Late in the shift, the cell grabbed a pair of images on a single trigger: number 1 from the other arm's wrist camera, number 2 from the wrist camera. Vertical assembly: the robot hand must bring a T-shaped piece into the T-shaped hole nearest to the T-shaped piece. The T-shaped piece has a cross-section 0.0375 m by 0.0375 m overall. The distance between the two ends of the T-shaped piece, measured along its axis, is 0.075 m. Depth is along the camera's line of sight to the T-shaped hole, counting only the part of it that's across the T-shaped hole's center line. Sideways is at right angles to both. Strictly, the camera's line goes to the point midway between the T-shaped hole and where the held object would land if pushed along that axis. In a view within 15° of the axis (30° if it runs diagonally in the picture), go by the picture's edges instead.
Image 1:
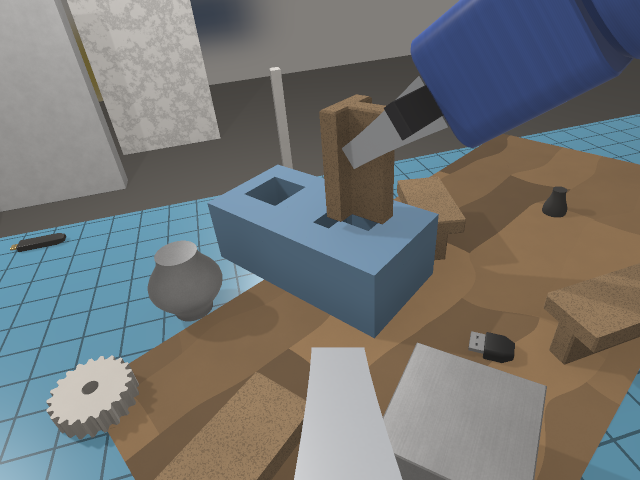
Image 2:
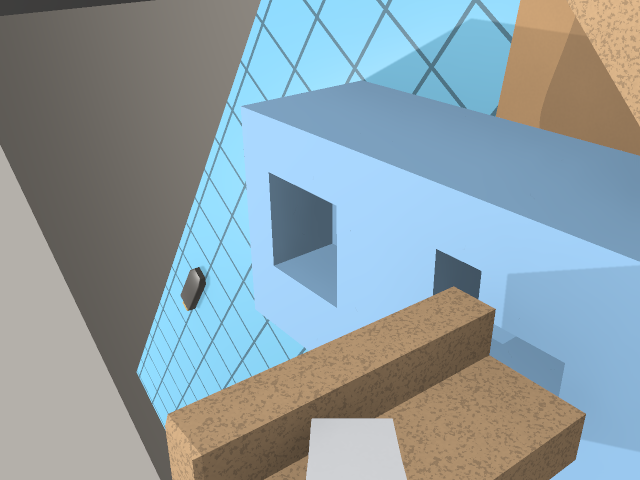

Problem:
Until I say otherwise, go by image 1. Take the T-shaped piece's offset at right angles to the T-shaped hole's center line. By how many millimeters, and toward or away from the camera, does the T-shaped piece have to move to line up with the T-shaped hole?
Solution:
8 mm away from the camera.

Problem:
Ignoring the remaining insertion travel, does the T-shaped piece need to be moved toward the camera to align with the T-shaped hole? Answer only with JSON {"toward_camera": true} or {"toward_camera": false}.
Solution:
{"toward_camera": false}

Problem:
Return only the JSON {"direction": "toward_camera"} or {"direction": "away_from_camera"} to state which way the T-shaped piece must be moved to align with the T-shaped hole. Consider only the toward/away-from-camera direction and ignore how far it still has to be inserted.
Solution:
{"direction": "away_from_camera"}

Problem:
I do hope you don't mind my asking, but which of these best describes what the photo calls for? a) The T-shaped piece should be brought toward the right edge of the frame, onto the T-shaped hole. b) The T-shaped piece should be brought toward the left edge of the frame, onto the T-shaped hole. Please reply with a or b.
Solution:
b

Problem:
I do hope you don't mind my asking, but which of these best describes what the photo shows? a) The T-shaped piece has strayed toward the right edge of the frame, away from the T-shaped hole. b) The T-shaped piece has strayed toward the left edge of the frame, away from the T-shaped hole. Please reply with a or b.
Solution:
a

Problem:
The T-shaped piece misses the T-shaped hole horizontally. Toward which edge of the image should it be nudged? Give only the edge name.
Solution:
left
